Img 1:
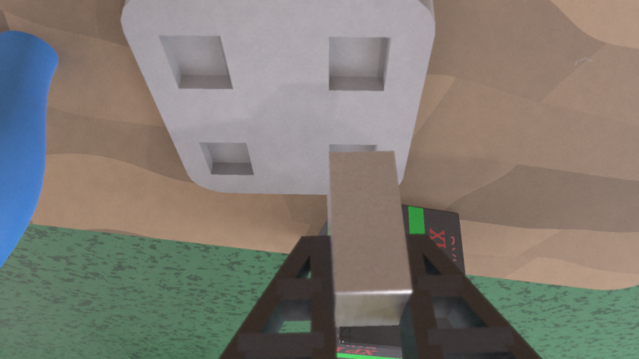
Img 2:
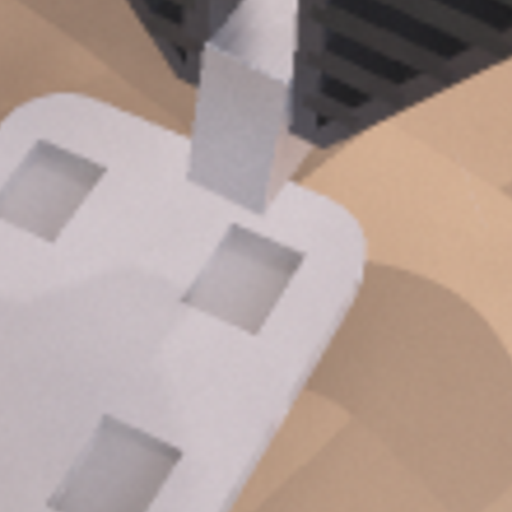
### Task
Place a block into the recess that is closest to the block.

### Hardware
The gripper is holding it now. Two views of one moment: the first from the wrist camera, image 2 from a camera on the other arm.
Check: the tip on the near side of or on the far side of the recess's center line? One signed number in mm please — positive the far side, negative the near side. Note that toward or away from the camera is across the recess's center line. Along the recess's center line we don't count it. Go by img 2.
0.1
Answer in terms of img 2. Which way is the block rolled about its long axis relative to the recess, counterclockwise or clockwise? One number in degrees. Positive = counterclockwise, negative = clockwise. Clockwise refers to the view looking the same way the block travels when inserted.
-2
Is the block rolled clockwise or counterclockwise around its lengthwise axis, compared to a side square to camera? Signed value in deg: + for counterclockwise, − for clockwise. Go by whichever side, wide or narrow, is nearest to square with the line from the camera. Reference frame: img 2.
-21
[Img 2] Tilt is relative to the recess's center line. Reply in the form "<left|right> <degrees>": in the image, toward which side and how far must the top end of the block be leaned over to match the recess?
left 4
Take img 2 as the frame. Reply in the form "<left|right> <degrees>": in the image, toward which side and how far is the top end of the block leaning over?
right 4
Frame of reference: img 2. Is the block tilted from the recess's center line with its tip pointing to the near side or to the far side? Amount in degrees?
1 degree to the near side
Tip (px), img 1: (358, 174)
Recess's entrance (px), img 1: (357, 65)
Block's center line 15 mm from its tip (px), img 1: (364, 251)
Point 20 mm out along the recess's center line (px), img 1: (358, 148)
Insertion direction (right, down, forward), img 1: [0.03, -0.86, 0.50]
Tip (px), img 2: (251, 161)
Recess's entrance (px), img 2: (243, 277)
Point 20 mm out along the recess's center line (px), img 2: (249, 189)
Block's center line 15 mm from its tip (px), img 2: (266, 82)
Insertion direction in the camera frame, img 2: [-0.02, 0.57, 0.82]
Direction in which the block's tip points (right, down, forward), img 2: [-0.09, 0.58, 0.81]
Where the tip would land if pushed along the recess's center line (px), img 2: (244, 277)
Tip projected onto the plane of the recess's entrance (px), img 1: (357, 65)
